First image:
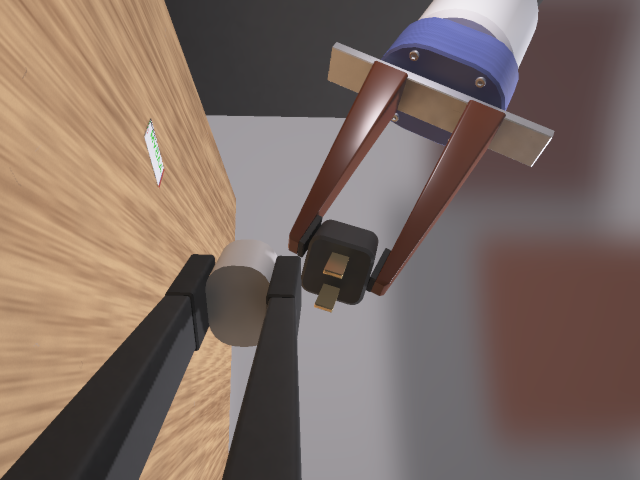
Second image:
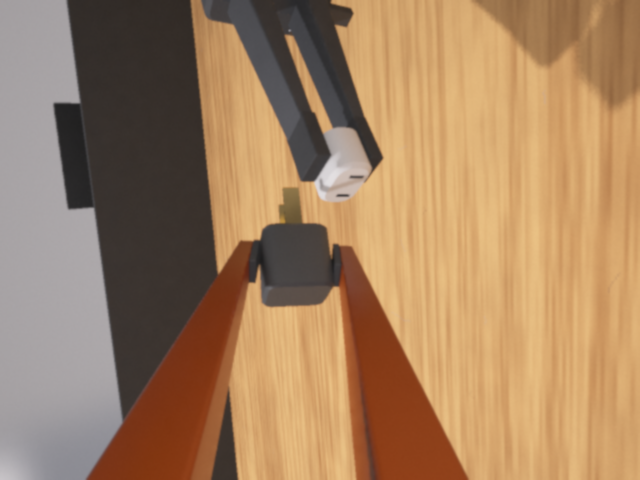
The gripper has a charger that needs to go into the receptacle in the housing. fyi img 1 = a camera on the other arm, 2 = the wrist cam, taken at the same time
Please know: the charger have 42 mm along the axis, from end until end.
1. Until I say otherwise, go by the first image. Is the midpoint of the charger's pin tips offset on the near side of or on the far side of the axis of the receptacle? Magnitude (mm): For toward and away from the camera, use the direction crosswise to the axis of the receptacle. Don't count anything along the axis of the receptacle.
far side, 0.8 mm
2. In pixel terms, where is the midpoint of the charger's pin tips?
x=327, y=291
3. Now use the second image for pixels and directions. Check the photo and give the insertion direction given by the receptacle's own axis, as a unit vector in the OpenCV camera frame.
[-0.29, -0.85, 0.44]
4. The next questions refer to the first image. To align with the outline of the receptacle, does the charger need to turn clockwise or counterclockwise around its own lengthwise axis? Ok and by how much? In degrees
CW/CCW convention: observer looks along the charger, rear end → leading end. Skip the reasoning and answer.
clockwise, 13 deg
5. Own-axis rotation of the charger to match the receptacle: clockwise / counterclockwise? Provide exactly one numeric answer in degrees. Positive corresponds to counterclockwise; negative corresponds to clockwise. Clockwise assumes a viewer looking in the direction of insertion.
-13
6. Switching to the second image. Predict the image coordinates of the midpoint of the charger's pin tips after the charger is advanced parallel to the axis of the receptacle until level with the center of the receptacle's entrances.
x=287, y=194
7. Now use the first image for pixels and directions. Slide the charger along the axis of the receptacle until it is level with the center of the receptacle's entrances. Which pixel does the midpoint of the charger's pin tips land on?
x=327, y=293
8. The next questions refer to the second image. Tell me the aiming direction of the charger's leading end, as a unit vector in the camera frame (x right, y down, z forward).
[-0.11, -0.89, 0.44]
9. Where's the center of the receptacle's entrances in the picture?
x=349, y=186
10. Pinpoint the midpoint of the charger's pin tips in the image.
x=288, y=196
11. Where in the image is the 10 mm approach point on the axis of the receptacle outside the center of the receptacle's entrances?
x=357, y=206
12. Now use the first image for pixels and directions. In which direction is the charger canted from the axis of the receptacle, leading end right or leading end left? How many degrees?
left, 10 deg
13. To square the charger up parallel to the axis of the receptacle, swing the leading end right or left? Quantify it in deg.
right, 10 deg
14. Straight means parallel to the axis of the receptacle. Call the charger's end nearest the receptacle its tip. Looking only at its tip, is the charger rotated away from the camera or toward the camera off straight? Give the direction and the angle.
Toward the camera, 4°
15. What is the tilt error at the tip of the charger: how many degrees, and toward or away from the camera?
4° toward the camera
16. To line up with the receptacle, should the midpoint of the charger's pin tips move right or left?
left
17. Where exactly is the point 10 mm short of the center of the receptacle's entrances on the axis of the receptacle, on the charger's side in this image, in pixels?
x=250, y=262
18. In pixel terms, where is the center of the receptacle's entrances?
x=245, y=275
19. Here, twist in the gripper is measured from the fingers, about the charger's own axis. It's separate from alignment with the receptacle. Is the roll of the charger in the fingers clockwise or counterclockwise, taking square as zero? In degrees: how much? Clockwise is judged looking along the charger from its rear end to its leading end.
clockwise, 7 deg
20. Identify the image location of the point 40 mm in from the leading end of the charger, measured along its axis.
x=344, y=252
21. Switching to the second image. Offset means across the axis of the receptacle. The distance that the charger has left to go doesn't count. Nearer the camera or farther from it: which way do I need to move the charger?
Farther from it.
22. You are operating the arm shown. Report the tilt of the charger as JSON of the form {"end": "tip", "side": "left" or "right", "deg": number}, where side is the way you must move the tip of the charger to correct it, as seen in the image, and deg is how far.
{"end": "tip", "side": "left", "deg": 10}
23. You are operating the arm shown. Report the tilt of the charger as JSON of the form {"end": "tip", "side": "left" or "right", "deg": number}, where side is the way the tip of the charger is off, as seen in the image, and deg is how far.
{"end": "tip", "side": "right", "deg": 10}
